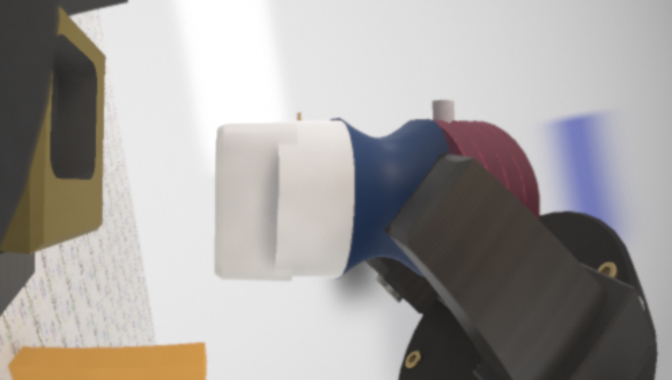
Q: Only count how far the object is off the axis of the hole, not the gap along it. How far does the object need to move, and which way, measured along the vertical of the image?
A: 16 mm toward the top

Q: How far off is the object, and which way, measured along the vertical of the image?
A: 16 mm toward the bottom

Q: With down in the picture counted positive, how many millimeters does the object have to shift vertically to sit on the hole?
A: -16 mm

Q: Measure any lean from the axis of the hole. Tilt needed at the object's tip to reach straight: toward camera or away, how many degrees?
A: Toward, 5°

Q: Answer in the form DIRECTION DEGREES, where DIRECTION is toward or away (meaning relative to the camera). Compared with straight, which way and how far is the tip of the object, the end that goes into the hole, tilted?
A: away 5

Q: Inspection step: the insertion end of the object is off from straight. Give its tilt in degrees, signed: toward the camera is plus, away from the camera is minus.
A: -5°
